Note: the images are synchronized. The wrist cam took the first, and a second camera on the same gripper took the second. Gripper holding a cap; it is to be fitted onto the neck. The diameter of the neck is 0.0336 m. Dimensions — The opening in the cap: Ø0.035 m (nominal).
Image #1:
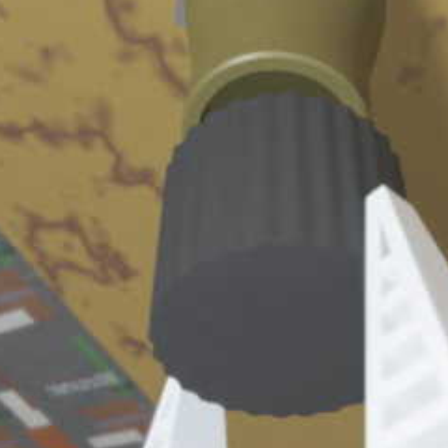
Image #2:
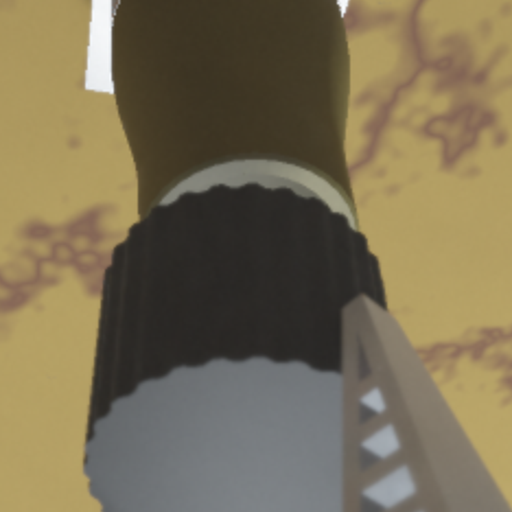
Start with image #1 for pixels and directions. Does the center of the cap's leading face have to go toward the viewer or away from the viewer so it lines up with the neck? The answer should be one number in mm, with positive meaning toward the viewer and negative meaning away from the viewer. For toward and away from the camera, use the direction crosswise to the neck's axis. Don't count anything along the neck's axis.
+1.4
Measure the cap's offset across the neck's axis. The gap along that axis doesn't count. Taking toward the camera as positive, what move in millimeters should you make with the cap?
1.4 mm
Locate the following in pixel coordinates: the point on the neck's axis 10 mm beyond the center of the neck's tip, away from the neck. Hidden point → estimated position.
(273, 175)
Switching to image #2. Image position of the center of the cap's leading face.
(243, 302)
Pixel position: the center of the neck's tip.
(250, 249)
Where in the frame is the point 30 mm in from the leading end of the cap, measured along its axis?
(247, 464)
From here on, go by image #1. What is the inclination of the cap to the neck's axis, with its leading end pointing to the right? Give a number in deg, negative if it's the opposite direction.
-3
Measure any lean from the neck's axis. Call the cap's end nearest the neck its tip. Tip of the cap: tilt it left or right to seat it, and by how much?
Right by 3°
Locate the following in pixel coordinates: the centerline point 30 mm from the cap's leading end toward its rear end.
(288, 332)
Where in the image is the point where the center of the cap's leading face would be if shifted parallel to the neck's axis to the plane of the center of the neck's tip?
(287, 147)
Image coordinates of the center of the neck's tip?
(276, 140)
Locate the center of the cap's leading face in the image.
(284, 193)
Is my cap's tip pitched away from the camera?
No.
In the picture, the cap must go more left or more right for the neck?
More left
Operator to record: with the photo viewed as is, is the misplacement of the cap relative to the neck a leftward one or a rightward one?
Rightward
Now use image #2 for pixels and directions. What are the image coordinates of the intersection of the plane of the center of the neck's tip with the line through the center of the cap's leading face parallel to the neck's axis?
(238, 242)
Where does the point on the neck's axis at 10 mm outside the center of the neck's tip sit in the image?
(255, 295)
